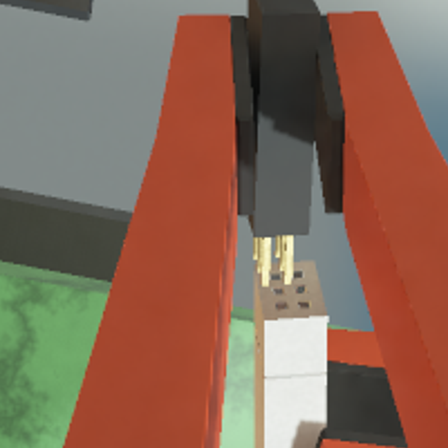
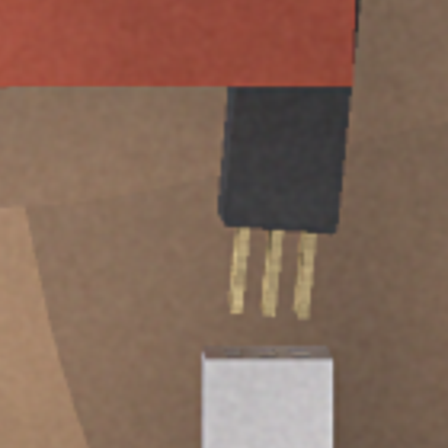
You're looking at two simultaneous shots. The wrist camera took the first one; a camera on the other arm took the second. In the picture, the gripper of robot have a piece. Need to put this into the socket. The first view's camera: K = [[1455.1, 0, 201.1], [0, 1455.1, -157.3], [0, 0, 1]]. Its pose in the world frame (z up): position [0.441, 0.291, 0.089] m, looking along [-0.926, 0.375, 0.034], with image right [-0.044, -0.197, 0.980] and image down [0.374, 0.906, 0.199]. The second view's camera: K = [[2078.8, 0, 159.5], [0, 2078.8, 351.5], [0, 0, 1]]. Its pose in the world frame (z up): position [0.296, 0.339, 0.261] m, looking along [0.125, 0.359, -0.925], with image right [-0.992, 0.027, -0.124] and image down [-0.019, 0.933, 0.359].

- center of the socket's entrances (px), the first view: (289, 289)
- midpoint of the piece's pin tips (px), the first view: (271, 269)
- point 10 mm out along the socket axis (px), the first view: (290, 215)
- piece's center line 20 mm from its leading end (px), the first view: (278, 107)
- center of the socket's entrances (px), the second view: (266, 352)
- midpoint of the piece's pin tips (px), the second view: (267, 311)
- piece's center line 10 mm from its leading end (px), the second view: (279, 182)
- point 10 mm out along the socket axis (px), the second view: (267, 221)
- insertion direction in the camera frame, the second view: [0.00, 0.99, 0.15]
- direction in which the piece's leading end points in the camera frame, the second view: [-0.08, 0.98, 0.20]
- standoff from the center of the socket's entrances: 2.8 mm
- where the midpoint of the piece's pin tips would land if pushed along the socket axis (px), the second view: (267, 348)
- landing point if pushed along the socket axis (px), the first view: (271, 290)
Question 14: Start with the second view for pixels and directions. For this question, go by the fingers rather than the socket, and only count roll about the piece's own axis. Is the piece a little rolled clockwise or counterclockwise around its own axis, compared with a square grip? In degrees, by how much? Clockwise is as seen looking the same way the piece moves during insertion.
7.5 deg counterclockwise
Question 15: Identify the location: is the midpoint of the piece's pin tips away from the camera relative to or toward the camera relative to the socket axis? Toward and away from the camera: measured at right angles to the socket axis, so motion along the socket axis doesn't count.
away
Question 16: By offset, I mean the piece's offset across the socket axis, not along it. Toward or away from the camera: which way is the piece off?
Away from the camera
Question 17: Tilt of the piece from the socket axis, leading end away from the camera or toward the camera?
away
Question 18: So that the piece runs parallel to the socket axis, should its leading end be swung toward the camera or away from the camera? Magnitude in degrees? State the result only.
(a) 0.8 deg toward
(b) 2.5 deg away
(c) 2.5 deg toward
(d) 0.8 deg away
c
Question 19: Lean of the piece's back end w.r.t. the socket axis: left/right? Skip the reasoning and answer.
right
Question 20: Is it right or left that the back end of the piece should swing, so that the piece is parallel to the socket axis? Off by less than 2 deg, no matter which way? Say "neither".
left
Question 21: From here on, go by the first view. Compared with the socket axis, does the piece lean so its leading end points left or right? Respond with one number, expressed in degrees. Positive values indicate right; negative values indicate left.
-2.1
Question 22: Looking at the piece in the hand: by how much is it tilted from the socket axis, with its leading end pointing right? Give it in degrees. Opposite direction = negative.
-2.1
